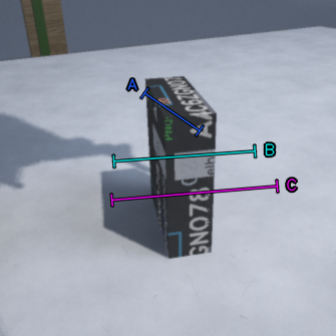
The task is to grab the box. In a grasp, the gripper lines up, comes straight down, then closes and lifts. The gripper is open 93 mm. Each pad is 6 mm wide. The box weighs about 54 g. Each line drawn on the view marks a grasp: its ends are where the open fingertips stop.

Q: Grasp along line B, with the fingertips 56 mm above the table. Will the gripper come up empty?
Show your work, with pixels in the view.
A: Open fingertips: (113, 161) and (254, 151)
Way in: clear.
The fingers overlap it by 40 mm from their tips.
Width at the pads: 29 mm
Once gripped, the pads press on it head-on.
Weight: about 54 g
Center of mass: (176, 162), 8 mm horizontally from the middle of where it's gripped
The pads can hold that.
Answer: No
